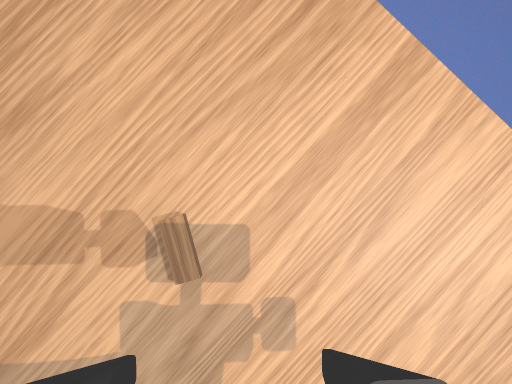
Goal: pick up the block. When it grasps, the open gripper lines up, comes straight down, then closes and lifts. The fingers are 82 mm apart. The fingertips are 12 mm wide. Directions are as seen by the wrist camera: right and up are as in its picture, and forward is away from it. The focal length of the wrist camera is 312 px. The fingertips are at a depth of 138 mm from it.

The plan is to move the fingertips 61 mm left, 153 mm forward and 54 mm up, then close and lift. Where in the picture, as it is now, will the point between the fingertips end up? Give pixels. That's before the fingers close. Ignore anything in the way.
(178, 216)

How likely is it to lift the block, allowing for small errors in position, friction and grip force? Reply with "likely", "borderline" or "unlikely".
likely
